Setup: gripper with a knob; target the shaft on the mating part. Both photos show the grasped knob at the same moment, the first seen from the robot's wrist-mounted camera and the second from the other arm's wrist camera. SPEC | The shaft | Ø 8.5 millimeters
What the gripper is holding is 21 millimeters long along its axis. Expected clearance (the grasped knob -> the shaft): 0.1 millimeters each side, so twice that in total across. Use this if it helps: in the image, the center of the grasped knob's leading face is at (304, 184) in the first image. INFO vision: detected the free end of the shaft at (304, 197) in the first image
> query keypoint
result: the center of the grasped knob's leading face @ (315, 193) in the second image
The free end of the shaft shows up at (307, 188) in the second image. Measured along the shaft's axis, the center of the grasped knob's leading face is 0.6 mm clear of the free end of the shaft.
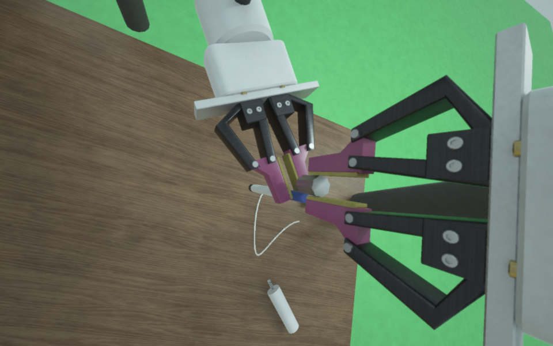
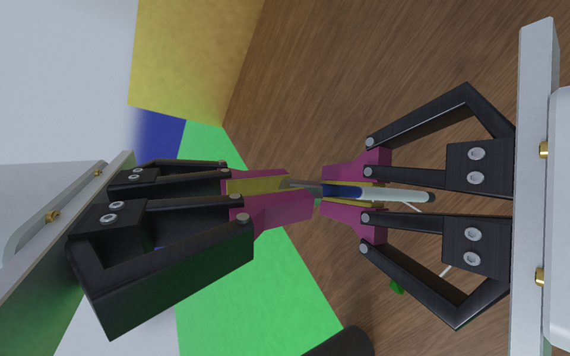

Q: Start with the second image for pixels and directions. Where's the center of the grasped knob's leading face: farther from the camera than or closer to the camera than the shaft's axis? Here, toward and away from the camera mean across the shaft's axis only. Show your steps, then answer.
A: The second image: leading end at (315, 193), shaft at (307, 188)
The first image: leading end at (304, 184), shaft at (304, 197)
Let g be the gap along the axis, d the offset away from the second image's camera, and s the offset downward in the second image
s ≈ 2.6 mm
In the second image it looks -5.2 mm out along the axis: 0.82 g + 0.58 d - 0.01 s = -5.2
In the first image it looks -9.7 mm across the axis (down is positive): 0.85 d - 0.53 s = -9.7
Solving: g = 0.6 mm, d = -9.8 mm
Final answer: Closer
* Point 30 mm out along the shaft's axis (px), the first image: (330, 202)
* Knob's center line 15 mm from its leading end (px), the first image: (315, 185)
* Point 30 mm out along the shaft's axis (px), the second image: (263, 186)
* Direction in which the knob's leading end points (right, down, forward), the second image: [0.90, 0.09, 0.43]
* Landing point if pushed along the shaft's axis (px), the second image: (316, 193)
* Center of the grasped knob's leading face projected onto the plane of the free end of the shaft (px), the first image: (303, 184)
